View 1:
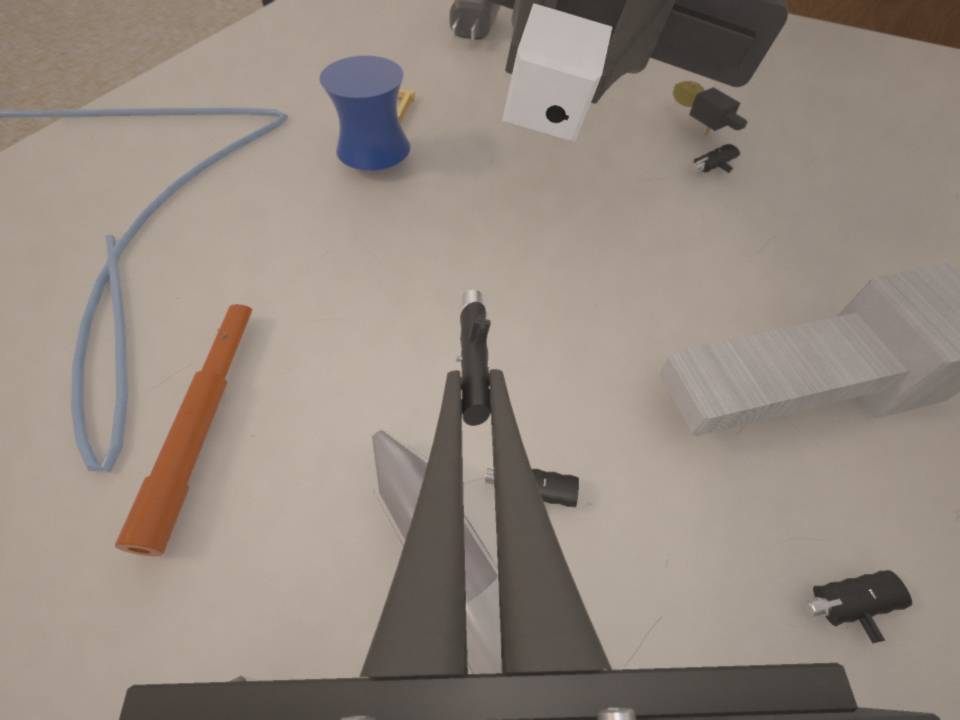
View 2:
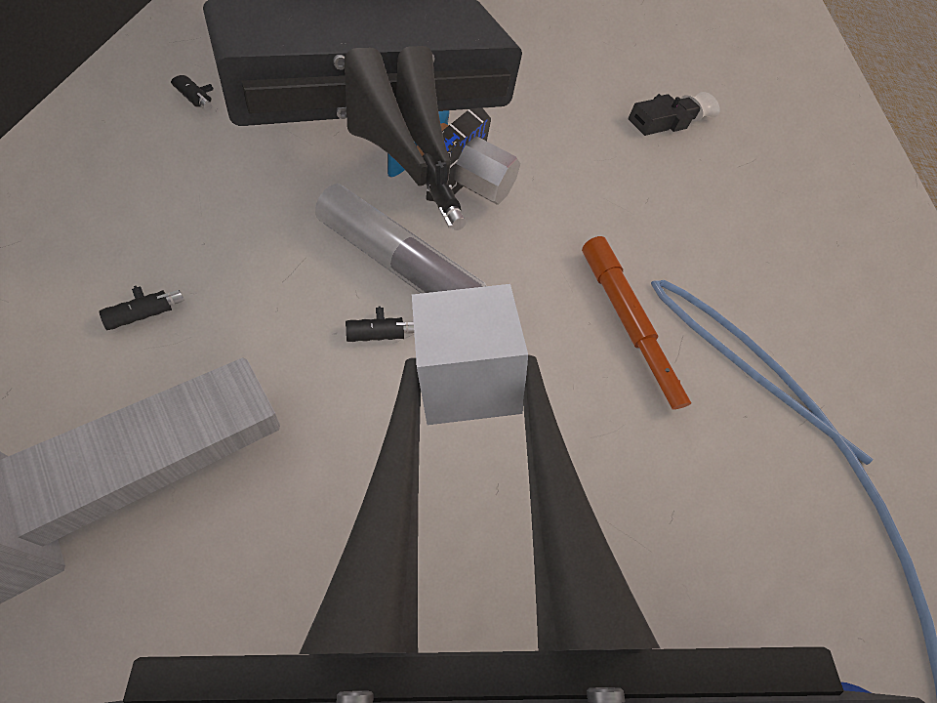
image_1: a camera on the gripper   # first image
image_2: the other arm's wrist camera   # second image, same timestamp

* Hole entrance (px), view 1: (555, 114)
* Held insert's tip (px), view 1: (472, 296)
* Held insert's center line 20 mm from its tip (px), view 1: (474, 370)
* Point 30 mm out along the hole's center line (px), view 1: (532, 200)
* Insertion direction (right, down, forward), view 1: [0.25, -0.87, 0.44]
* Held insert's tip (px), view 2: (459, 224)
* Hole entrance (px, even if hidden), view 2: (450, 327)
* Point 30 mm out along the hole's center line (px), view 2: (439, 244)
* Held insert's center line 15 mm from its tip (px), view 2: (442, 194)
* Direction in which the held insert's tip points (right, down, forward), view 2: [0.37, 0.78, -0.51]
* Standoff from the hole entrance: 53 mm
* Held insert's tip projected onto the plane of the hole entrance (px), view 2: (482, 354)
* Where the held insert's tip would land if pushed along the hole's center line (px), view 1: (519, 140)
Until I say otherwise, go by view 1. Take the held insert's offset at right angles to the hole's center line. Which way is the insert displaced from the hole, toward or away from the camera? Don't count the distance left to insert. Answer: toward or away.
away
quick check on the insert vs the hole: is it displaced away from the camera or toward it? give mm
away from the camera, 11 mm
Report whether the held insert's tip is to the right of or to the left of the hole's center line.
Left
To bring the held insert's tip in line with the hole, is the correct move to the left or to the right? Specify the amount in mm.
7 mm right
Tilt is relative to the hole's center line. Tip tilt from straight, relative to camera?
7° away from the camera.
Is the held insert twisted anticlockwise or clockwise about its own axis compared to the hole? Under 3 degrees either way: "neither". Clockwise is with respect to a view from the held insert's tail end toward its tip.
neither
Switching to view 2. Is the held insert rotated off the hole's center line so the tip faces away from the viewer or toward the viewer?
Away
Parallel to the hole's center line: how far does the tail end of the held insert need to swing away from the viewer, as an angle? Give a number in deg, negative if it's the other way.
+8
